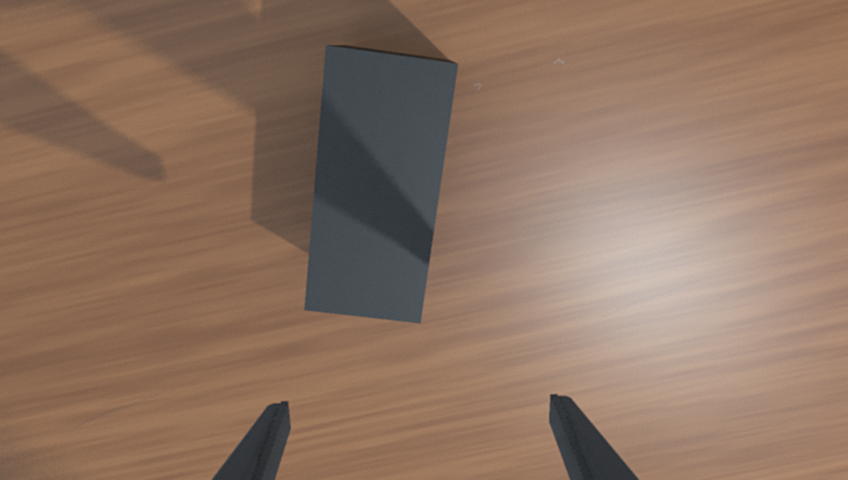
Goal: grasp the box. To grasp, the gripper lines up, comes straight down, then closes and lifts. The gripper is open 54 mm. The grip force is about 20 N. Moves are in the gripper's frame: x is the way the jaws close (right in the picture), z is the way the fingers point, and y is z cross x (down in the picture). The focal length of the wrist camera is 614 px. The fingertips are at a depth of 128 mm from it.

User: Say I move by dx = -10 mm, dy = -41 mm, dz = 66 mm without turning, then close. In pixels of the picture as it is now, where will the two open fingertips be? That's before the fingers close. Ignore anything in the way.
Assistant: [286, 161] and [473, 158]

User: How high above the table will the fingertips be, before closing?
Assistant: 18 mm

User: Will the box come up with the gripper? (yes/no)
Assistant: yes

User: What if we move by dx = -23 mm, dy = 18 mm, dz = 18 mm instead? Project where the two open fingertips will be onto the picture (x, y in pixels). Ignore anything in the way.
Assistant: [214, 437] and [435, 431]

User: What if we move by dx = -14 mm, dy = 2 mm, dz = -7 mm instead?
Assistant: [215, 445] and [488, 438]
